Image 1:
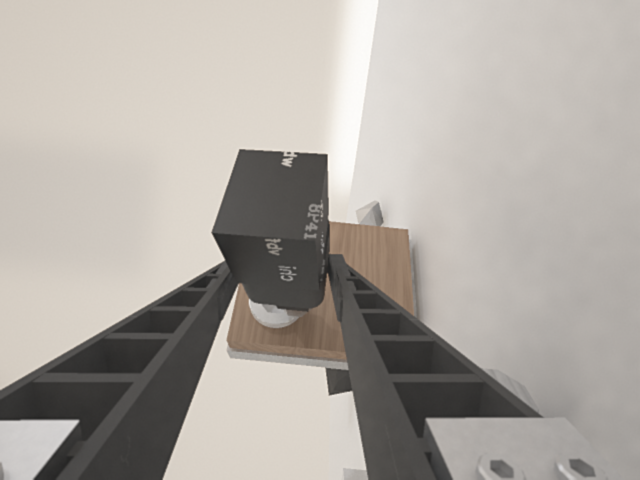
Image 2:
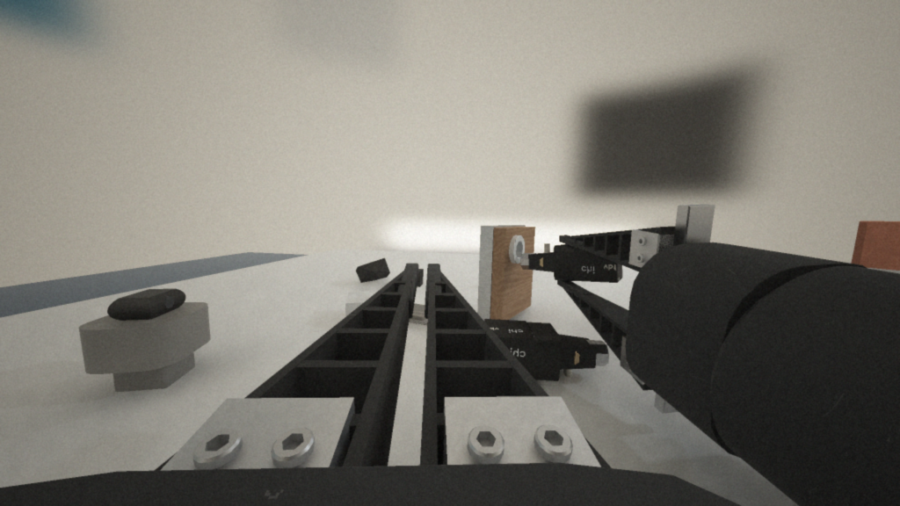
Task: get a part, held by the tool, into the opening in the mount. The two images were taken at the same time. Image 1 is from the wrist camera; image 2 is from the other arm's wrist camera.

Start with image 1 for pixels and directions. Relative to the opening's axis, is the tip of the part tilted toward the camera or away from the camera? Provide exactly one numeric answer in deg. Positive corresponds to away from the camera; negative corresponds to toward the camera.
-1
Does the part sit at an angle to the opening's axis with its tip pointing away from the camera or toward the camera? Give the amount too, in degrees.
toward, 1 degree
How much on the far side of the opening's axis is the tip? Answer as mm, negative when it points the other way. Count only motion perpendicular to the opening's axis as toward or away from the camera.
-5.0
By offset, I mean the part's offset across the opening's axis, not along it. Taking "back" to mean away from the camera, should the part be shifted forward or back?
back
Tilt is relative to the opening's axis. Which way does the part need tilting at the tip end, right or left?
Left
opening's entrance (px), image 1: (276, 297)
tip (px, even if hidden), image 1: (297, 301)
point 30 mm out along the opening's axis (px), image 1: (274, 266)
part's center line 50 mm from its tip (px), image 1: (284, 240)
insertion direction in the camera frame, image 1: [-0.07, 0.54, 0.84]
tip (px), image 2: (523, 261)
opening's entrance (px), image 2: (519, 249)
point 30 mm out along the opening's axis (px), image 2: (553, 252)
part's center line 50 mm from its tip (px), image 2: (583, 261)
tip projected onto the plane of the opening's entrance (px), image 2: (517, 260)
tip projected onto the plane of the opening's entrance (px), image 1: (296, 306)
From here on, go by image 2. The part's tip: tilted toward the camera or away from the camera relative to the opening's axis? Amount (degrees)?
away, 1 degree
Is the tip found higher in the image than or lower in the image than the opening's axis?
lower
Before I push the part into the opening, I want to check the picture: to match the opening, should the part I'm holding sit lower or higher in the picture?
higher
